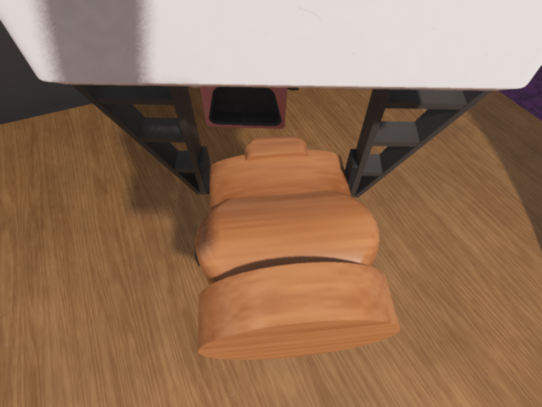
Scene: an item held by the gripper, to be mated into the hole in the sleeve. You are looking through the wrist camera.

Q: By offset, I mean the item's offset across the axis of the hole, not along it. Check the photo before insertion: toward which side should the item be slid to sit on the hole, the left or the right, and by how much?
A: The left, 13 mm
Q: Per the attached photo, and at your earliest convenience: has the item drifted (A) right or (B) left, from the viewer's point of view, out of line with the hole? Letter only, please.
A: A
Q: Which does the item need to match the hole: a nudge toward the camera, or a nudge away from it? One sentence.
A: It needs a nudge away from the camera.
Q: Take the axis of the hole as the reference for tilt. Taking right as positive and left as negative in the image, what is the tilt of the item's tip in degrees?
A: -7°
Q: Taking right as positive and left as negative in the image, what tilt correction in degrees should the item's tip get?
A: 7°
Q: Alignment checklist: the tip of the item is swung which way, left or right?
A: left
